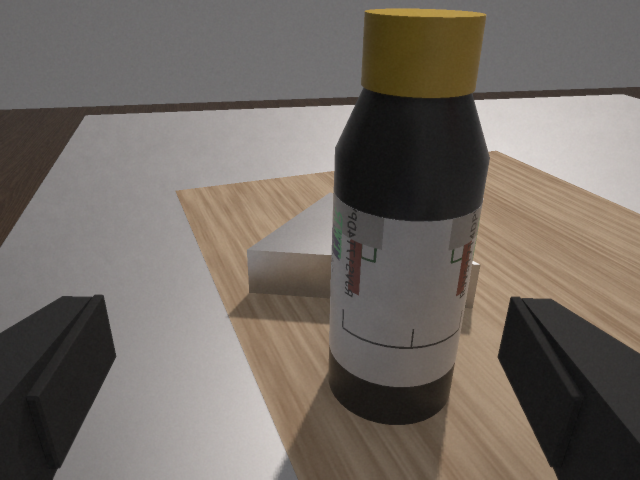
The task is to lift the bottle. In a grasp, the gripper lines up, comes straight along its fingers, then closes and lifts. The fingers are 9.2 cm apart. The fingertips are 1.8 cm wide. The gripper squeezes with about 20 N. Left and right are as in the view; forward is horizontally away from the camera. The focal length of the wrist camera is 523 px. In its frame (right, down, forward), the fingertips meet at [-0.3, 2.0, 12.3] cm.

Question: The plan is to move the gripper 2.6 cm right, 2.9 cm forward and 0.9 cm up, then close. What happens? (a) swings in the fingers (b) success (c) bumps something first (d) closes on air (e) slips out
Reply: b

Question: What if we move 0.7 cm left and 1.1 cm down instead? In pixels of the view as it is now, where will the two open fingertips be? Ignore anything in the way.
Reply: [88, 362] and [466, 362]

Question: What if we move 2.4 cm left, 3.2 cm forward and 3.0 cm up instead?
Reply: [45, 158] and [396, 162]

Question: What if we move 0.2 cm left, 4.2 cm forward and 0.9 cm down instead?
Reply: [159, 267] and [451, 269]

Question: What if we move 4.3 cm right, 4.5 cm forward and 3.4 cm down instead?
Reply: [302, 329] and [569, 330]

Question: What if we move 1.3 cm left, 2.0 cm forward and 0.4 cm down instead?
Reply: [90, 292] and [428, 294]

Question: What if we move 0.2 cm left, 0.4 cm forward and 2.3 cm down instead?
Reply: [122, 385] and [474, 386]
